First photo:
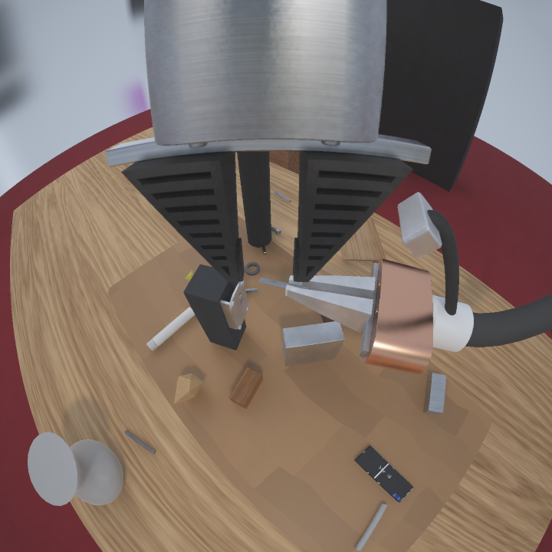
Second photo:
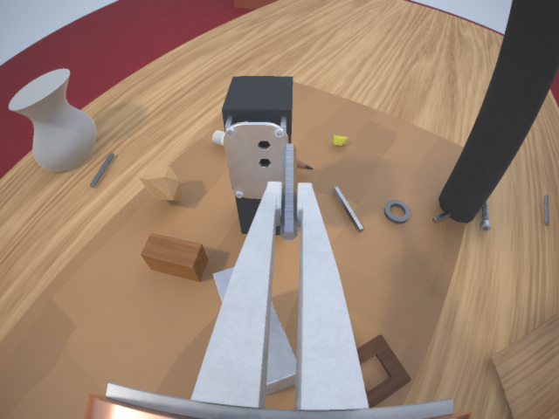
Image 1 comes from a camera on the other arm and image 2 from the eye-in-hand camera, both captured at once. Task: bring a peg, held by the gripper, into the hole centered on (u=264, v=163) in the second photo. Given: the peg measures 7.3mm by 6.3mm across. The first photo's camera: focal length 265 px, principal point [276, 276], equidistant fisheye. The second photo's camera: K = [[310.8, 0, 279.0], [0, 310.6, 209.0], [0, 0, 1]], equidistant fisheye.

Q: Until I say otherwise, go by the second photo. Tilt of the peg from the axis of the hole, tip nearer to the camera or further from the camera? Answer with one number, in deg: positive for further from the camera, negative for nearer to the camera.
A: 1.3

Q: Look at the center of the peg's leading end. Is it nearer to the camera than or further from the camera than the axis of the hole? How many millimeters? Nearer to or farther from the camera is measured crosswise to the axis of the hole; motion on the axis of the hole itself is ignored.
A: nearer, 31.9 mm

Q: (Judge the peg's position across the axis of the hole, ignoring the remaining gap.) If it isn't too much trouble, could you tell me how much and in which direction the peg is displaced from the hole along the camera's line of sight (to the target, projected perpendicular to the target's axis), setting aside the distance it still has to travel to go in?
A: 31.9 mm toward the camera

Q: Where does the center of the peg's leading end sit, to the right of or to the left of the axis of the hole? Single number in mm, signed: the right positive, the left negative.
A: 13.8

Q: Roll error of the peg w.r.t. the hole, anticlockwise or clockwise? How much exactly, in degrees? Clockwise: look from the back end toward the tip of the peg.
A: Unclear from this view: probably between 5.0° clockwise and 25.0° anticlockwise. A closer look or another angle would help.
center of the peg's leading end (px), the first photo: [259, 280]
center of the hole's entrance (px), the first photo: [241, 301]
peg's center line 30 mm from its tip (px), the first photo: [285, 285]
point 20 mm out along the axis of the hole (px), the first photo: [257, 305]
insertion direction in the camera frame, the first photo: [-0.96, -0.22, 0.20]
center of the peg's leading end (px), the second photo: [289, 147]
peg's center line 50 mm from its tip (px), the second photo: [288, 223]
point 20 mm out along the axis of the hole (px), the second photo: [262, 185]
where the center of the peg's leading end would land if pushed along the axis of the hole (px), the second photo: [290, 125]
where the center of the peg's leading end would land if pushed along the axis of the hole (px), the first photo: [243, 276]

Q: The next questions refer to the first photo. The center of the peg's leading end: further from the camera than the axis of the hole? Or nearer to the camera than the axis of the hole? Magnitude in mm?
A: nearer, 18.0 mm

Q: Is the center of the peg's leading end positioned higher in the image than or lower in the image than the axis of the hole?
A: higher
